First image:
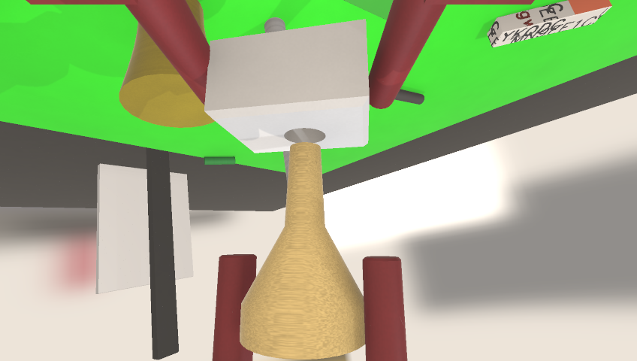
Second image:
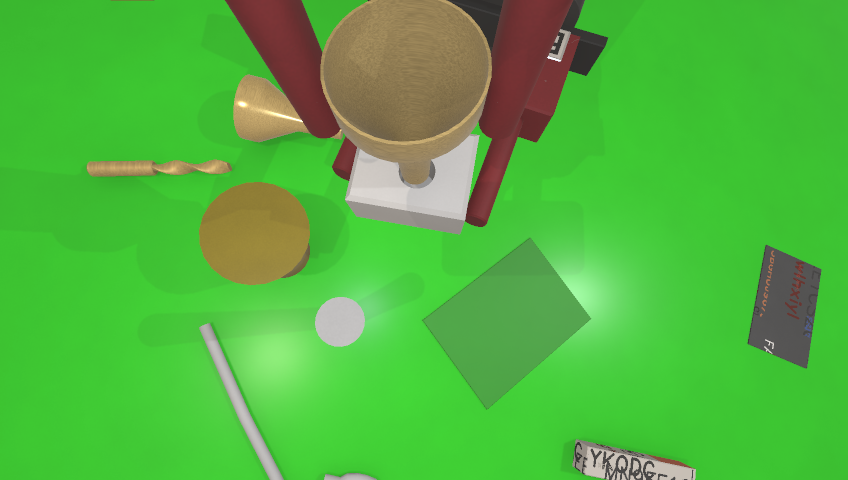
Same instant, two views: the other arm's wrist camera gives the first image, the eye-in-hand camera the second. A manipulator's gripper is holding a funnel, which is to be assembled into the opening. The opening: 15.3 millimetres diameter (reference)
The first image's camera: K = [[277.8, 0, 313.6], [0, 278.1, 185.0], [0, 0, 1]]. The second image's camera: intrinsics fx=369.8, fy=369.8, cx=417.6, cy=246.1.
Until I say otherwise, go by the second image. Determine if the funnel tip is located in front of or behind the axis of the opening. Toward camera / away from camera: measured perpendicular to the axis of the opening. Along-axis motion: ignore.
in front
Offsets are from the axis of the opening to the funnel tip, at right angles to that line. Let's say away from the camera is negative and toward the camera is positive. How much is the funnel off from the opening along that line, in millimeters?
+2 mm
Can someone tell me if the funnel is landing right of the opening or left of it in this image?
It's landing left of it.
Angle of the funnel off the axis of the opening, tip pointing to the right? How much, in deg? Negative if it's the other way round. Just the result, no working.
0.0
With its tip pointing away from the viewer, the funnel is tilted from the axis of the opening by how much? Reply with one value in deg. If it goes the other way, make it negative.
-0.1
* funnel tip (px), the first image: [305, 147]
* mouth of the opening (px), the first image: [304, 136]
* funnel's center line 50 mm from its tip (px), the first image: [304, 289]
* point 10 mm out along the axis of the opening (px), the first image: [304, 162]
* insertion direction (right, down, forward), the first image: [0.00, -0.98, 0.20]
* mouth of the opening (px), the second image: [417, 171]
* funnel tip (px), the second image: [415, 171]
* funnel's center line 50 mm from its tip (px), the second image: [408, 98]
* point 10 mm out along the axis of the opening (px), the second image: [416, 160]
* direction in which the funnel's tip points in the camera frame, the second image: [0.03, 0.20, 0.98]
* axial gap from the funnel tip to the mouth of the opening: 4 mm
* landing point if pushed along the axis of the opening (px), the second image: [415, 174]
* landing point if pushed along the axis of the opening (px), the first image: [305, 138]
